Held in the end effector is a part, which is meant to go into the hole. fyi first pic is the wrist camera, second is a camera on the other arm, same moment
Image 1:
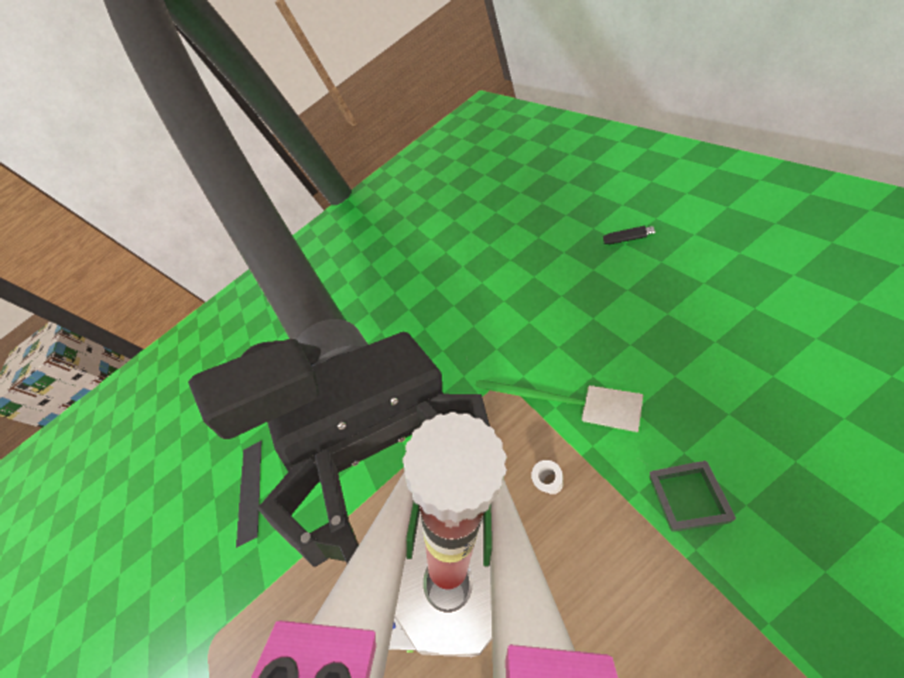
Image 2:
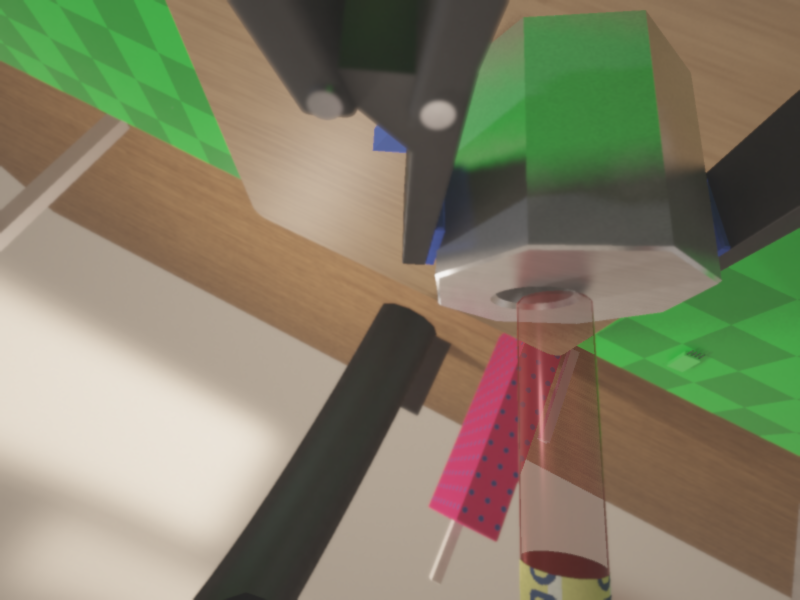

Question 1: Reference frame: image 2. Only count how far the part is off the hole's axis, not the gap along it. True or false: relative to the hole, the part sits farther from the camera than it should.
False
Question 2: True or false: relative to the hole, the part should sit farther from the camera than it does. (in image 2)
True
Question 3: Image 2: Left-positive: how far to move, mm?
4.5 mm
